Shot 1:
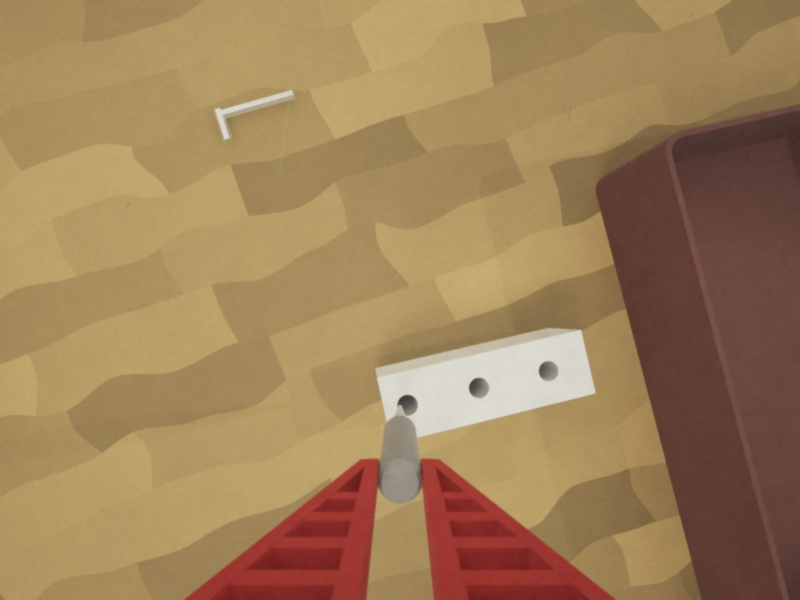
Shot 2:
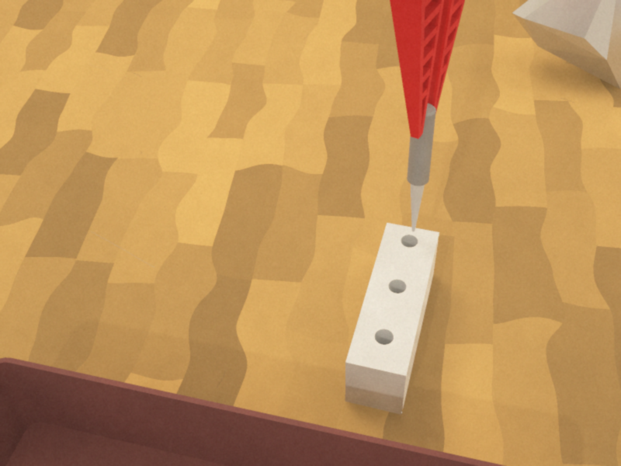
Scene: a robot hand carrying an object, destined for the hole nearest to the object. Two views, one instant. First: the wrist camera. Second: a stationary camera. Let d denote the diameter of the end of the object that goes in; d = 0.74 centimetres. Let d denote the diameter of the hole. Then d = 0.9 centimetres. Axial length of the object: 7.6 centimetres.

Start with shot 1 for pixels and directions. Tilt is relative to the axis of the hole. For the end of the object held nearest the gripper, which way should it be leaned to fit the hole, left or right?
right
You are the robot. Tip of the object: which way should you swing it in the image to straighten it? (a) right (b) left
b
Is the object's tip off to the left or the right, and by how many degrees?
The right, 4.5°
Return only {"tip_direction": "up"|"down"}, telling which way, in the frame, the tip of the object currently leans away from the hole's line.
{"tip_direction": "up"}
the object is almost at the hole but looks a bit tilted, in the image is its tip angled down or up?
its tip is angled up.
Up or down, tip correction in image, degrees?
Down 2.2°
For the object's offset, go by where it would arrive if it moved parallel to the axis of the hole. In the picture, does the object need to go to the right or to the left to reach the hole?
It needs to go to the right.
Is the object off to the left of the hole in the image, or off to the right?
It's off to the left.
